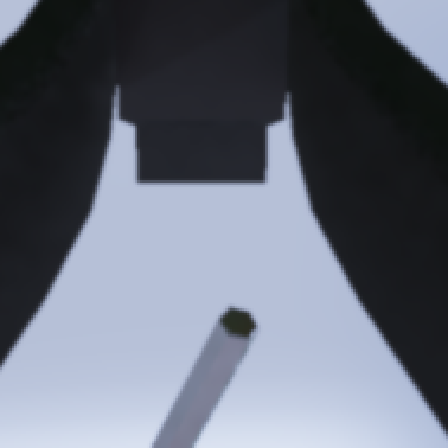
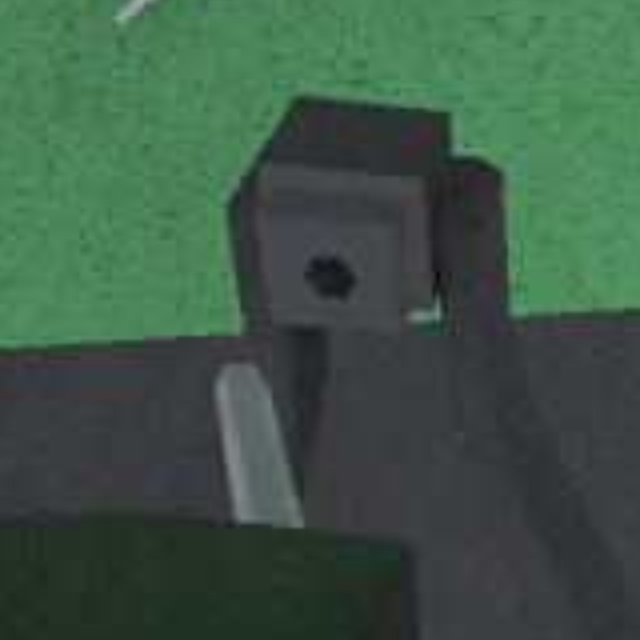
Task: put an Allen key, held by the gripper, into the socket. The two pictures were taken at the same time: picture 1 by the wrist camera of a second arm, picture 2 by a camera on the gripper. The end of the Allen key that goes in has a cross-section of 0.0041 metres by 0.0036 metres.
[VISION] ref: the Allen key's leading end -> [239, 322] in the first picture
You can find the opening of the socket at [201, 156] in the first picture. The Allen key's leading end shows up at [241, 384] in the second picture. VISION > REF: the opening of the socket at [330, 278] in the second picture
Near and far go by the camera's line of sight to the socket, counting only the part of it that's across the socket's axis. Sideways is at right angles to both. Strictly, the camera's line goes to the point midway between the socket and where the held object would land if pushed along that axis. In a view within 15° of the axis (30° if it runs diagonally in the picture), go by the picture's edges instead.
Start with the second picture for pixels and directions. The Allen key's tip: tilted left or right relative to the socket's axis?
left

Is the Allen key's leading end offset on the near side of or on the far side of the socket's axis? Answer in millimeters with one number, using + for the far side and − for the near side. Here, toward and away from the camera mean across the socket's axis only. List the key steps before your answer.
The second picture: tip at [241, 384], socket at [330, 278]
The first picture: tip at [239, 322], socket at [201, 156]
Let g be the gap along the axis, d the offset away from the second picture's camera, and s the offset to the right in the second picture
s ≈ -2.8 mm
In the second picture it looks 11.4 mm out along the axis: 0.54 g + 0.84 d + 0.01 s = 11.4
In the first picture it looks 15.6 mm out along the axis: 0.88 g + 0.43 d + 0.21 s = 15.6
Solving: g = 17.1 mm, d = 2.6 mm
So: 2.6

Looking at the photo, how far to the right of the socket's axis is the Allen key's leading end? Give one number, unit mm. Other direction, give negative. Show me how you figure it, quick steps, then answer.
Tip at [241, 384], socket at [330, 278]
Gap along the axis ≈ 17.2 mm
Pushed straight in, it lands at [290, 284]
Its miss has a component of 34.0 px left
Scale that way ≈ 12.01 px/mm
Offset = 34.0 / 12.01 = 2.8 mm
So: -2.8

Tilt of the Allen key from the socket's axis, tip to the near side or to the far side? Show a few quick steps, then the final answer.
Tip at [241, 384]
30 mm back along its center line: [264, 496]
If it were straight, that would be at [131, 608]
The difference has a component of 126.2 px to the near side
At about 10.56 px/mm, that's 126.2 / 10.56 = 12.0 mm
Its rear end leans asin(12.0 / 30) = 24° that way, so its tip points to the far side
So: far side
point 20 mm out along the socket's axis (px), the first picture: [201, 340]
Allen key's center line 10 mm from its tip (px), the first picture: [206, 383]
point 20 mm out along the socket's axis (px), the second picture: [276, 395]
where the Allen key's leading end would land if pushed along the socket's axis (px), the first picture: [241, 161]

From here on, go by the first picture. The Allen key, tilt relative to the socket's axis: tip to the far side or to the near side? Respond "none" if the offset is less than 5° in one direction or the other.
near side

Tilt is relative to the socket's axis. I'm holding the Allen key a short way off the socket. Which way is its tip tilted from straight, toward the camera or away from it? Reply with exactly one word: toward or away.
toward
